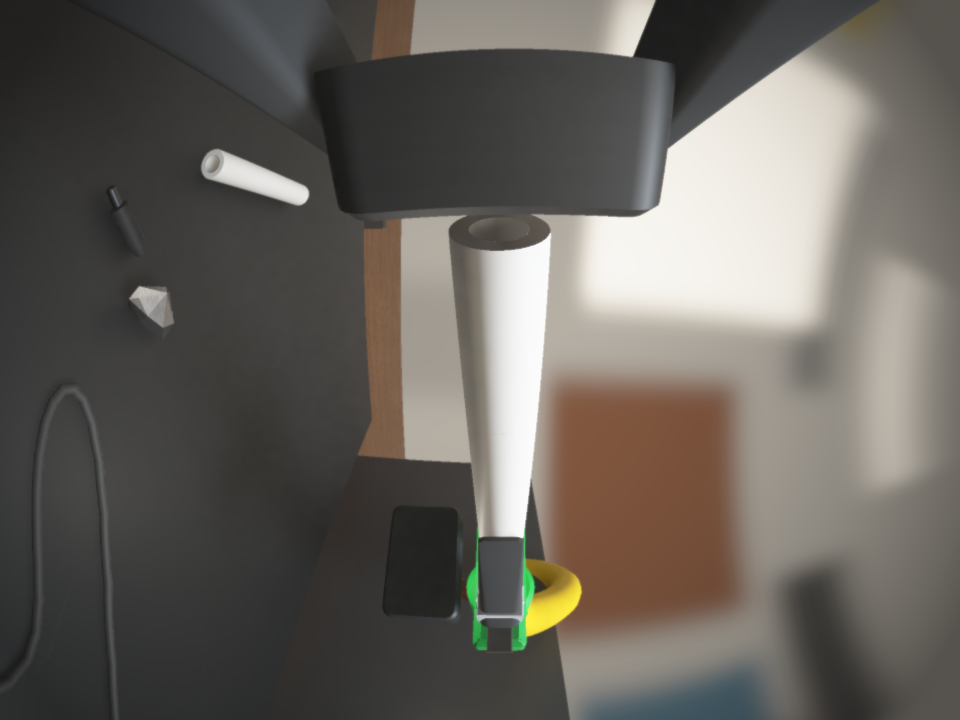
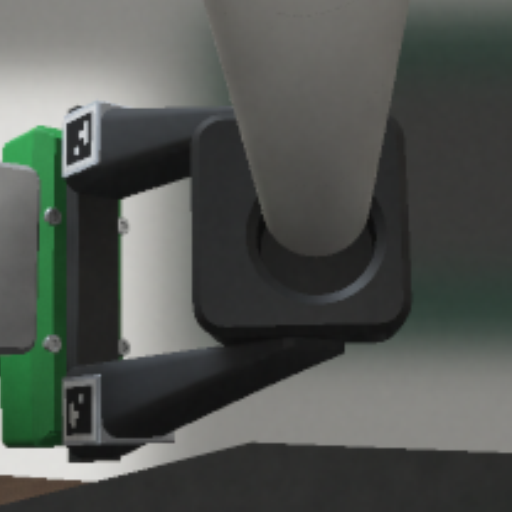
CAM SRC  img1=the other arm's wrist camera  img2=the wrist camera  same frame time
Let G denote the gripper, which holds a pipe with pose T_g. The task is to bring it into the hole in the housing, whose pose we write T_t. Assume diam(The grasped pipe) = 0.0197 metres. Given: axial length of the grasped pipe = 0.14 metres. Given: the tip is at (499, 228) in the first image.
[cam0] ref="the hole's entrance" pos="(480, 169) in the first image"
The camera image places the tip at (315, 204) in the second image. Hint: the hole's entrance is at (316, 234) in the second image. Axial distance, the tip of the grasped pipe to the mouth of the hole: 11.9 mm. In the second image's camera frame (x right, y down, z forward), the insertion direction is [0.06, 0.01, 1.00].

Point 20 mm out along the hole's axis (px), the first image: (484, 264)
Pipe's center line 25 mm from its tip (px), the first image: (500, 330)
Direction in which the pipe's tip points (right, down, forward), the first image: [-0.04, -0.74, -0.67]
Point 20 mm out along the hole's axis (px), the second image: (316, 211)
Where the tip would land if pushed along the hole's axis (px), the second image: (316, 218)
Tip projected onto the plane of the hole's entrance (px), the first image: (498, 169)
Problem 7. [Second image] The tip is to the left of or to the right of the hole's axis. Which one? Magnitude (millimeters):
0.1 mm left
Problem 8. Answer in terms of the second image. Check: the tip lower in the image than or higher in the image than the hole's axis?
Higher
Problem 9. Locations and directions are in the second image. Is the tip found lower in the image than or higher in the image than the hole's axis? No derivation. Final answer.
Higher
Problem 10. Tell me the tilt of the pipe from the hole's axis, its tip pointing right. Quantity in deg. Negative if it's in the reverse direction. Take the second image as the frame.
0.3
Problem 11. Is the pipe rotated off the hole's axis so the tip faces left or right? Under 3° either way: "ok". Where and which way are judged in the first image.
ok
